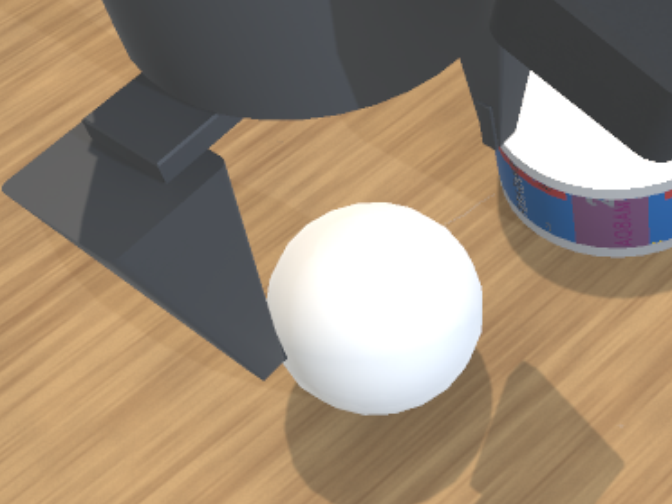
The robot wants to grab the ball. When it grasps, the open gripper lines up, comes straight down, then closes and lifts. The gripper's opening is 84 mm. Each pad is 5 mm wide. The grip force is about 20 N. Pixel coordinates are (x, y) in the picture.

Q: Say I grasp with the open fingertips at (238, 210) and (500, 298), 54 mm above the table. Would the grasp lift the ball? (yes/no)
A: no
